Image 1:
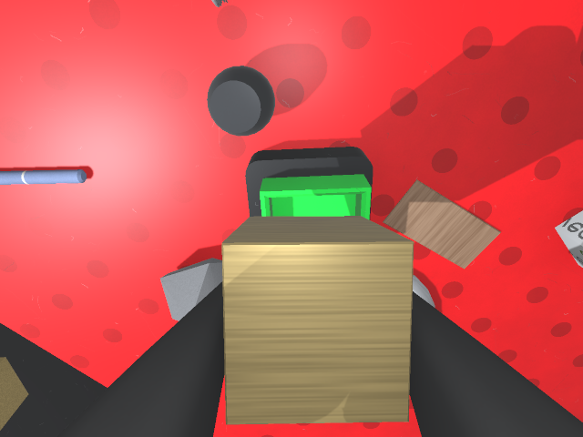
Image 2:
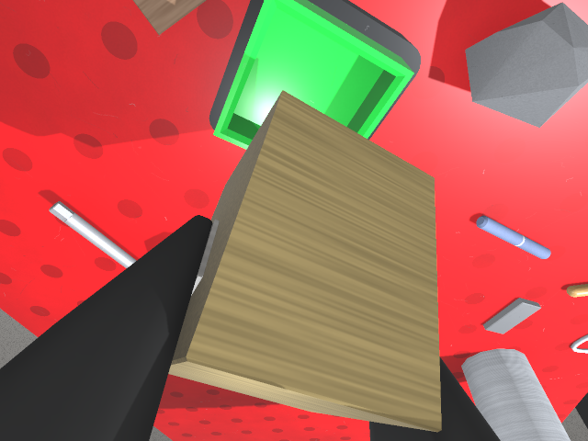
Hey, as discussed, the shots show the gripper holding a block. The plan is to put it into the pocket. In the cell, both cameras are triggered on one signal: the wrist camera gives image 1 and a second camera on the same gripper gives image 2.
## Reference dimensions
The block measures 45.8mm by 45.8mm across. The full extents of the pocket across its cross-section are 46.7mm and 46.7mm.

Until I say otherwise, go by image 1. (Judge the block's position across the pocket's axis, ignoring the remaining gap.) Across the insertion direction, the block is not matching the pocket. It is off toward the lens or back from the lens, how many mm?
Toward the lens, 6 mm.

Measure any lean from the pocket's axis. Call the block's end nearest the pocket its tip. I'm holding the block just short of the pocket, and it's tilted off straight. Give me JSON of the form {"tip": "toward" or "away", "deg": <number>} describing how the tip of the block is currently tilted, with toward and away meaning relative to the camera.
{"tip": "away", "deg": 20.1}

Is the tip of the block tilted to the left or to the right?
The tip is tilted to the left.

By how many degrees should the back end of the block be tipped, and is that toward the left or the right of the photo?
3.0°, toward the left.

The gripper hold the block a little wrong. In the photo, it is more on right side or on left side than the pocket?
Left side

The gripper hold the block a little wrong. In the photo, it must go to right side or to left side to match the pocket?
Right side

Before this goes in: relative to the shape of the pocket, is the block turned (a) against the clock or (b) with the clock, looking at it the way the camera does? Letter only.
b

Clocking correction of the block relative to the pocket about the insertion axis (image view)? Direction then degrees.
CCW 2.5 deg
